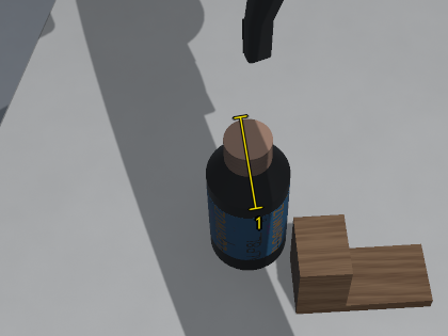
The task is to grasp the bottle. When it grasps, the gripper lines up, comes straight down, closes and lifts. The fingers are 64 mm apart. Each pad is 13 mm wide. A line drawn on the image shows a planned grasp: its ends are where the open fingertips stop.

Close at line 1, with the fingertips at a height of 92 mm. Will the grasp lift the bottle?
Yes
